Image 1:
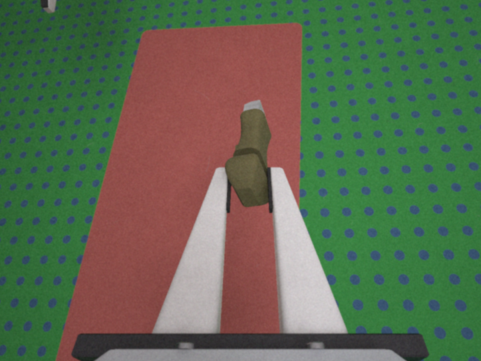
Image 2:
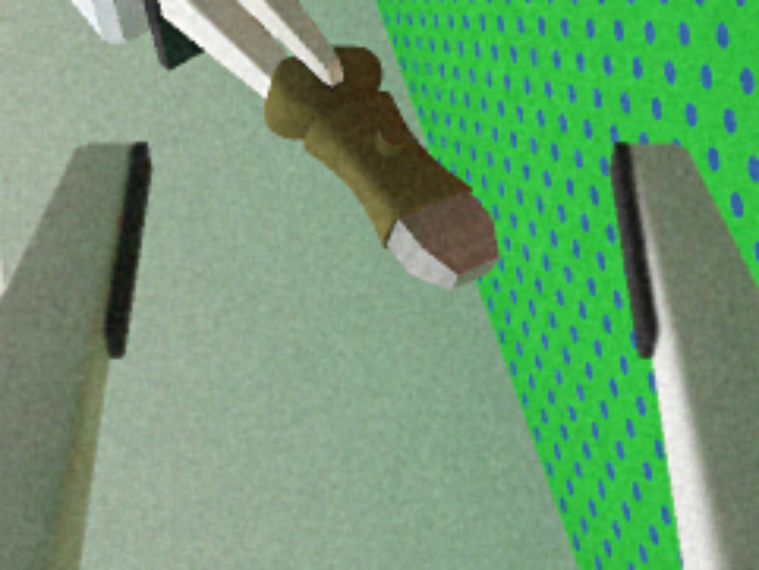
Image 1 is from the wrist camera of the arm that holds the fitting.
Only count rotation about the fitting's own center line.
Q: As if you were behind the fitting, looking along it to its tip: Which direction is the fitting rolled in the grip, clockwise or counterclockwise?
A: counterclockwise

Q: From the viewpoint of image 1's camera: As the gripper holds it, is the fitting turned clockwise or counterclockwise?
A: counterclockwise

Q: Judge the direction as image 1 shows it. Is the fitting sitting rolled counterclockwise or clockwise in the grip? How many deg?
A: 18° counterclockwise

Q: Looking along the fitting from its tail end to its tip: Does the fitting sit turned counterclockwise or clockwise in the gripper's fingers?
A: counterclockwise
